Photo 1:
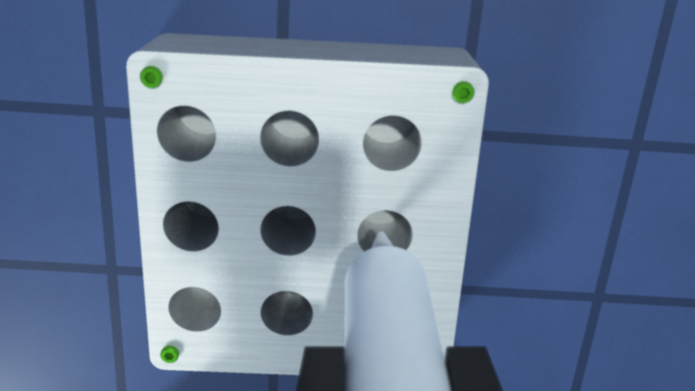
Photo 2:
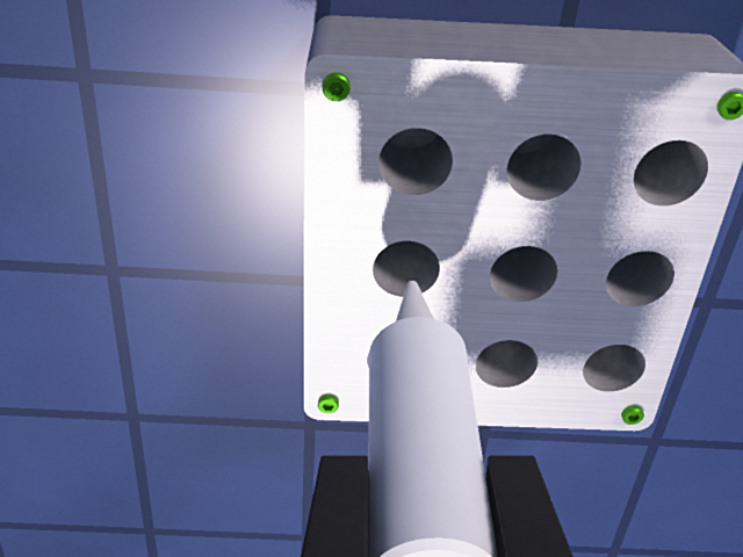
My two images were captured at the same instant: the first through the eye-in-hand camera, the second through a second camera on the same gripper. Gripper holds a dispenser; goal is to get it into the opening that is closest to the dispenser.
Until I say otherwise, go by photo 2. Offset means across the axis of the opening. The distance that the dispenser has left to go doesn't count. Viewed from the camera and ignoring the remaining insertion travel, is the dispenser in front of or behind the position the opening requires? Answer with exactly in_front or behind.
behind
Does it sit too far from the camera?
Yes.
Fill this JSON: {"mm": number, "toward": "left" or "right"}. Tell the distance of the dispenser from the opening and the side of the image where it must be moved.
{"mm": 1, "toward": "left"}
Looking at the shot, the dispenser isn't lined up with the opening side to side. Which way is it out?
Right
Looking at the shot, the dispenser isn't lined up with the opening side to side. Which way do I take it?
Left
